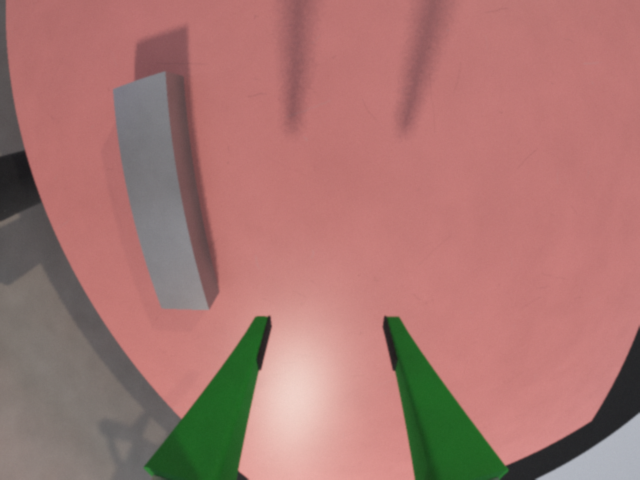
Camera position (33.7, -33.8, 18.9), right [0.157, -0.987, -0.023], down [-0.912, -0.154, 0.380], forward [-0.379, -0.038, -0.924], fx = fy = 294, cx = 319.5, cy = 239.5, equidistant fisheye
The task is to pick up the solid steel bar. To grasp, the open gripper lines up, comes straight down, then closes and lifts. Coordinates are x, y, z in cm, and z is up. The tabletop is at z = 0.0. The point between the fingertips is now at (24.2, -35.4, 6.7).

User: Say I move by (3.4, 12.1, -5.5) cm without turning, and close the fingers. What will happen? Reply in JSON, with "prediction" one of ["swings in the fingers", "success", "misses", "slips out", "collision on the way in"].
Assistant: {"prediction": "success"}

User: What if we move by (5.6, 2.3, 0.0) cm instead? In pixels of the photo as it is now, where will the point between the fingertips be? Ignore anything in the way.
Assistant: (296, 212)

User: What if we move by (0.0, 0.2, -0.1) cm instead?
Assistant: (323, 321)

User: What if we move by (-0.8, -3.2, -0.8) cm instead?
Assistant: (380, 330)

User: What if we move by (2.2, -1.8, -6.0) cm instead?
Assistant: (359, 243)
